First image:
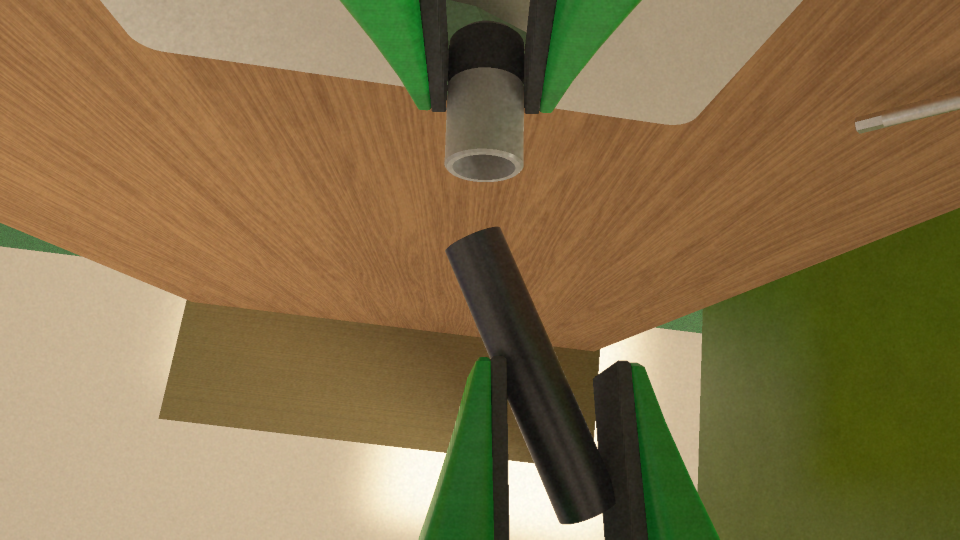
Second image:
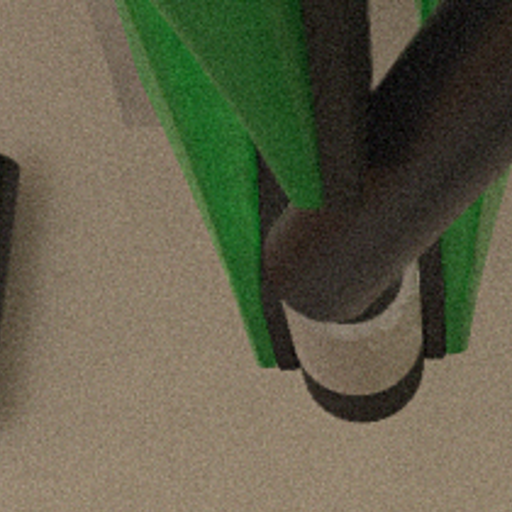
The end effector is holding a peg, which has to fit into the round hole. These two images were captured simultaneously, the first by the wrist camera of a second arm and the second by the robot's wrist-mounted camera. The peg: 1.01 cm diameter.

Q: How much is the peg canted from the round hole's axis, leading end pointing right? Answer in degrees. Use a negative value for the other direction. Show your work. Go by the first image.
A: Leading end at (473, 240)
30 mm back along its center line: (545, 408)
If it were straight, that would be at (468, 424)
The difference has a component of 77.8 px right
At about 6.31 px/mm, that's 77.8 / 6.31 = 12.3 mm
Its tail end leans asin(12.3 / 30) = 24° that way, so its leading end points left
=> -24
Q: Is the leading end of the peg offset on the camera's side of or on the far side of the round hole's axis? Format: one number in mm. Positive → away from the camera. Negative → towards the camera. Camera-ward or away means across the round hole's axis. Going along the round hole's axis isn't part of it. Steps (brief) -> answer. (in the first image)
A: The first image: leading end at (473, 240), round hole at (483, 168)
The second image: leading end at (322, 264), round hole at (347, 271)
Let g be the gap along the axis, d the offset away from the first image's camera, and s the offset to the right in the first image
s ≈ -1.5 mm
In the first image it looks 12.0 mm out along the axis: 0.92 g + 0.4 d = 12.0
In the second image it looks 0.9 mm out along the axis: 0.43 g - 0.9 d - 0.09 s = 0.9
Solving: g = 11.1 mm, d = 4.5 mm
=> 4.5
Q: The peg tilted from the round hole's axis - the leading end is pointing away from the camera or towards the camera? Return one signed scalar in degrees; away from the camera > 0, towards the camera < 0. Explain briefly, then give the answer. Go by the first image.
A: If it were straight, the peg would be seen about 74° from end-on
It's seen about 78° from end-on
Its tail end leans 78 - 74 = 4° away from the camera, so its leading end points towards the camera
=> -4
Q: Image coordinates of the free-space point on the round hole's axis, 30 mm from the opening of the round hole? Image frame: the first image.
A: (479, 350)
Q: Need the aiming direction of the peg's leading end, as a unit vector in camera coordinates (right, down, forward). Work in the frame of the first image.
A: [-0.39, -0.91, 0.15]
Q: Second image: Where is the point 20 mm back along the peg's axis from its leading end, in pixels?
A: (415, 157)
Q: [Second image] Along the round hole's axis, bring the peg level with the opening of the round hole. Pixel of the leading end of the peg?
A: (333, 319)
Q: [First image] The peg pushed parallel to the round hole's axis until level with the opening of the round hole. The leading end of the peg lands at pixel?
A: (474, 178)
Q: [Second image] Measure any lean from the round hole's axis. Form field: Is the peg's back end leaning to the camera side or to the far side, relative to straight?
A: The back end leans 7° to the camera side.
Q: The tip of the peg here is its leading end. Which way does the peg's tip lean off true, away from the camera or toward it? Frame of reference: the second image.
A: Away
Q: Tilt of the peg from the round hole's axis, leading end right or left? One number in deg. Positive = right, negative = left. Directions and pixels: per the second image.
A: -24
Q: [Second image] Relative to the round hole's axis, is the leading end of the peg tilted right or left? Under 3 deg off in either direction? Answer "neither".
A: Left
